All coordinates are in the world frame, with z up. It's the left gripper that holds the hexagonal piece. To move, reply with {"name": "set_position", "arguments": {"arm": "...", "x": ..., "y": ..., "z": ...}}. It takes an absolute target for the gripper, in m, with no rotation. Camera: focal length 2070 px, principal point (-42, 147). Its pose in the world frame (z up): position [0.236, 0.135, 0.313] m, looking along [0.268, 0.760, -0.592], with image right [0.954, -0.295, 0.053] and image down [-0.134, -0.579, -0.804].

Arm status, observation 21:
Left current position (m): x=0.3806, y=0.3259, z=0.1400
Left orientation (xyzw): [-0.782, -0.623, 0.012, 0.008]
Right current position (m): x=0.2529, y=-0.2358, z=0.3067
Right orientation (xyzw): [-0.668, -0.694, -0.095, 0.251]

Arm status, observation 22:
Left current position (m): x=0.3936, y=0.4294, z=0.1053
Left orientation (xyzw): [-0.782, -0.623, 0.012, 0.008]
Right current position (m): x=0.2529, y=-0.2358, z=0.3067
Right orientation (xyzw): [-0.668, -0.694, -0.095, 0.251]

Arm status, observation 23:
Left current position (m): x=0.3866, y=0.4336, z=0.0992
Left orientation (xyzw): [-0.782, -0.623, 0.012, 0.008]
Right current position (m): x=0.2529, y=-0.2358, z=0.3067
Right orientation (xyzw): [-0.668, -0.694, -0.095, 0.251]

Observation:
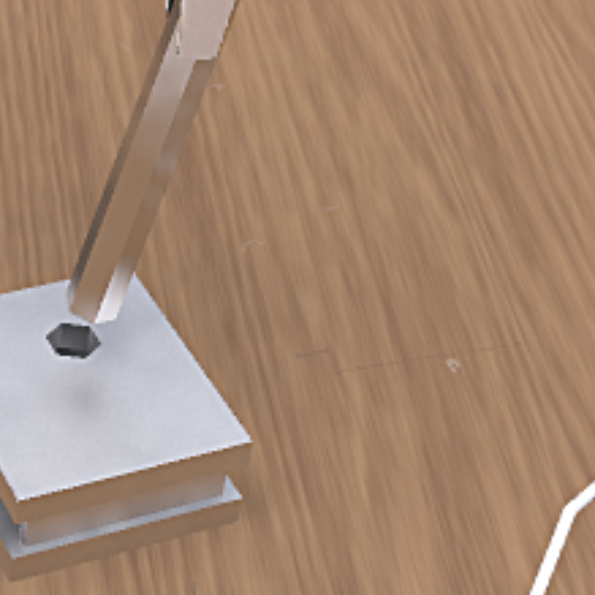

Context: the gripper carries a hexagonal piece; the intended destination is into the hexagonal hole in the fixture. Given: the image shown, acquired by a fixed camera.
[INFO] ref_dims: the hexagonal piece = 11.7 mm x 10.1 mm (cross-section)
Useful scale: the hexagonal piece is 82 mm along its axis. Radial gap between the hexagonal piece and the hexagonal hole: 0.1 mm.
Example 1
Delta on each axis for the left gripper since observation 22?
x=-0.0070, y=0.0042, z=-0.0061
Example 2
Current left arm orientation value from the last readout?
[-0.782, -0.623, 0.012, 0.008]
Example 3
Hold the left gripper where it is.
{"name": "set_position", "arguments": {"arm": "left", "x": 0.3866, "y": 0.4336, "z": 0.0992}}
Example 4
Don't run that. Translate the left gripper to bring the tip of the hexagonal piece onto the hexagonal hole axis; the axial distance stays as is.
{"name": "set_position", "arguments": {"arm": "left", "x": 0.3855, "y": 0.4374, "z": 0.0992}}
